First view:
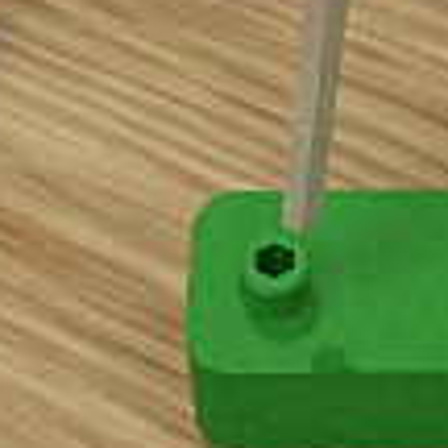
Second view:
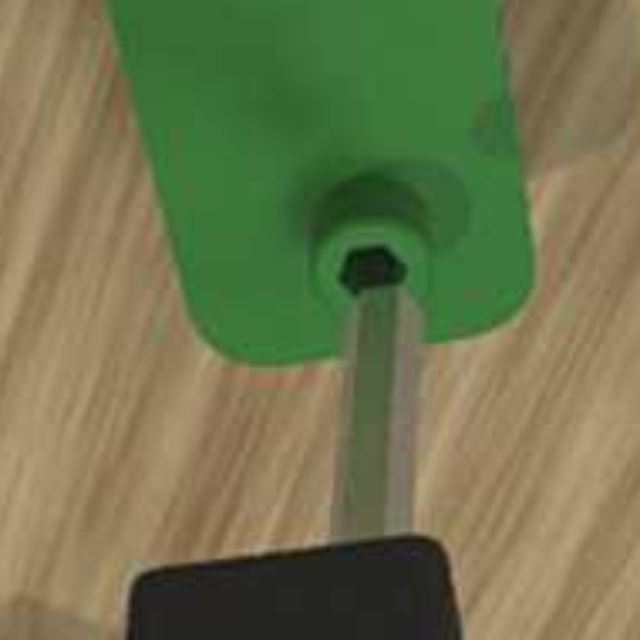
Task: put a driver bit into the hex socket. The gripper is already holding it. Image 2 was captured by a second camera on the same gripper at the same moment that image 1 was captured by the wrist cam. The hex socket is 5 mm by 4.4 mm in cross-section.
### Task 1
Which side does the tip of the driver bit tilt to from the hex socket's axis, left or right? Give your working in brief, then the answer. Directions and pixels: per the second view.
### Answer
Tip at (386, 313)
20 mm back along its center line: (374, 483)
If it were straight, that would be at (392, 507)
The difference has a component of 17.8 px left
At about 17.48 px/mm, that's 17.8 / 17.48 = 1.0 mm
Its rear end leans asin(1.0 / 20) = 3° that way, so its tip points right
=> right

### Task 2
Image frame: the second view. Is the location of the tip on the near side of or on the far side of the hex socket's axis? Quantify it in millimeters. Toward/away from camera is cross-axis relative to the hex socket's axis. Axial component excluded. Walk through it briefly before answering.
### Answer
The second view: tip at (386, 313), hex socket at (372, 273)
The first view: tip at (300, 218), hex socket at (274, 260)
Let g be the gap along the axis, d the offset away from the second view's camera, and s the offset to the right in the second view
s ≈ 0.8 mm
In the second view it looks 2.6 mm out along the axis: 0.54 g + 0.84 d = 2.6
In the first view it looks 3.1 mm across the axis (right is positive): -0.98 d - 0.21 s = 3.1
Solving: g = 10.0 mm, d = -3.3 mm
=> 3.3 mm to the near side

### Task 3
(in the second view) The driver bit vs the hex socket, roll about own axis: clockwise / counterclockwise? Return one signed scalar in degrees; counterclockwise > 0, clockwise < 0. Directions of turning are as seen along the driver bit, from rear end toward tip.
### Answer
-1

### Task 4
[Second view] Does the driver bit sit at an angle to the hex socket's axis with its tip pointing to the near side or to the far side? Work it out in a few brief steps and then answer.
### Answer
If it were straight, the driver bit would be seen about 34° from end-on
It's seen about 29° from end-on
Its rear end leans 34 - 29 = 5° to the near side, so its tip points to the far side
=> far side

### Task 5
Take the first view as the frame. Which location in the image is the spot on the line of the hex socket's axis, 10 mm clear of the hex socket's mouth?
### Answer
(272, 208)

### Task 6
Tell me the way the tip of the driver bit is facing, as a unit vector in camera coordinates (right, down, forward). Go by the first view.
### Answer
[-0.09, 0.76, 0.64]

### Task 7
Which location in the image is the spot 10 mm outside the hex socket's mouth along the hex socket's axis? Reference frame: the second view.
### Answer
(374, 357)

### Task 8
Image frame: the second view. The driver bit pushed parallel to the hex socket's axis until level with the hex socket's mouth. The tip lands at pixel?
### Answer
(383, 231)

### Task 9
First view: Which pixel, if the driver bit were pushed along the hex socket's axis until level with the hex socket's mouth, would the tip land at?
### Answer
(302, 269)

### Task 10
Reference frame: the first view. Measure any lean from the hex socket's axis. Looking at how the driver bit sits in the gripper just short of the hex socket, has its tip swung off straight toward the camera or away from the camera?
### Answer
Its tip has swung 2° toward the camera.

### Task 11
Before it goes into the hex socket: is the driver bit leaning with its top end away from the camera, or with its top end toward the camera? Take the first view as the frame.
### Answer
away
